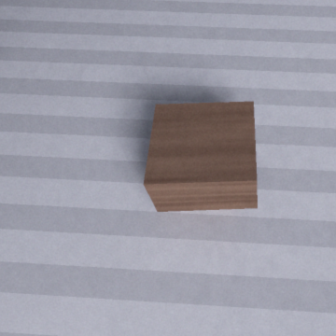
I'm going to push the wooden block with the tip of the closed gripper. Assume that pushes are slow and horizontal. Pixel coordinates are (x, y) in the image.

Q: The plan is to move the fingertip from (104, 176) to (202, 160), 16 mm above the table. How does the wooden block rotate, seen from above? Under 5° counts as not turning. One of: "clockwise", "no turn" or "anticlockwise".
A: anticlockwise
